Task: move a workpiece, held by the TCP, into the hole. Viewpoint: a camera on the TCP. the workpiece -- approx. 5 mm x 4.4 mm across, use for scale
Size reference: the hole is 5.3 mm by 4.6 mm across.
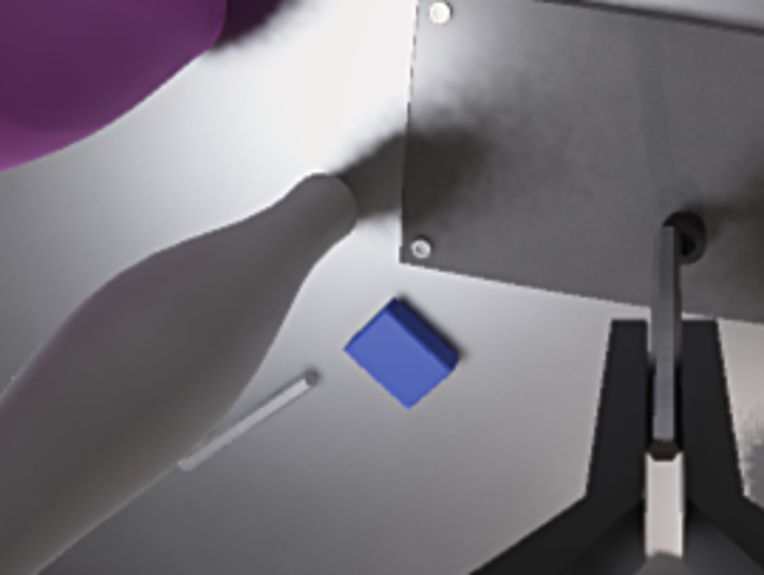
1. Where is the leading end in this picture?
(667, 236)
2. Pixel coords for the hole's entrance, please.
(683, 244)
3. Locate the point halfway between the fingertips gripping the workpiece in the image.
(664, 361)
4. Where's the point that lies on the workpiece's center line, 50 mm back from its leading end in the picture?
(664, 397)
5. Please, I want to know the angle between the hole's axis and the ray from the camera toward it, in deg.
23°
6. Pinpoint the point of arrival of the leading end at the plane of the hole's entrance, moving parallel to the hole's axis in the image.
(667, 233)
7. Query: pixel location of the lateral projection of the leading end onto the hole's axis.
(683, 247)
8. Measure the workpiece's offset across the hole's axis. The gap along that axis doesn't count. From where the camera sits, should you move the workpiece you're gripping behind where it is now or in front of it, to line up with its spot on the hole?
Behind
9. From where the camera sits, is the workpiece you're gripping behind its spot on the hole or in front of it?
In front
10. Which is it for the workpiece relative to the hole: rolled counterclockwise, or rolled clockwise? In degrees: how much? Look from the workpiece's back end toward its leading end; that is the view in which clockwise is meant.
Unclear from this view: probably between 1° counterclockwise and 29° counterclockwise. I'd look again from closer, or from another side.
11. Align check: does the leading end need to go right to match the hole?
Yes
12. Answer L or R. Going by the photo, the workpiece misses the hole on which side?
L
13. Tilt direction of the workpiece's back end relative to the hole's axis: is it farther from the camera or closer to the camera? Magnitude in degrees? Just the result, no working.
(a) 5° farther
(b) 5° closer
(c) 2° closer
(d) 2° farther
a
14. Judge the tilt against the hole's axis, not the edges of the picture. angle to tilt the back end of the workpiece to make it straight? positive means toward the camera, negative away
+5°
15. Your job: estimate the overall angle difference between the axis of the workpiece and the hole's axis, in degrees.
5°
